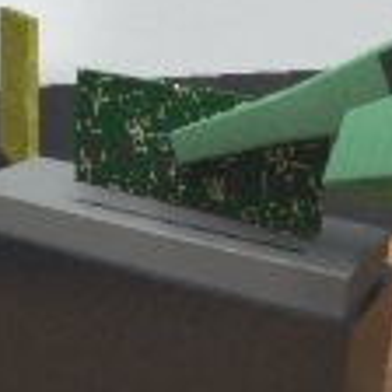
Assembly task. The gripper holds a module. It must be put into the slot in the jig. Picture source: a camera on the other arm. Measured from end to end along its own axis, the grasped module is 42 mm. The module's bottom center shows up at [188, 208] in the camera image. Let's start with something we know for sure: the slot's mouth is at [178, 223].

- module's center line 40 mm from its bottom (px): [196, 92]
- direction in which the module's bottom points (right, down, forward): [-0.06, 0.95, 0.30]
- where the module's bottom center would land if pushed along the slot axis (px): [187, 230]
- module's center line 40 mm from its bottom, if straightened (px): [194, 92]
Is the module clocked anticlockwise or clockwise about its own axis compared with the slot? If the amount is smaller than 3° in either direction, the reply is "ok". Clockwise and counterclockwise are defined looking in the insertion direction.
ok
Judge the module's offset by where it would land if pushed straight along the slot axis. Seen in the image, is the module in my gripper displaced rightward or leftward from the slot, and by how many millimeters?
Rightward, 3.4 mm
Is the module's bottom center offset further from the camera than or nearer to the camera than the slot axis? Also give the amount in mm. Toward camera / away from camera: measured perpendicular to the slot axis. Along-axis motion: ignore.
Can't tell exactly from this view: probably between 18.0 mm nearer and 3.0 mm nearer. A closer look or another angle would help.
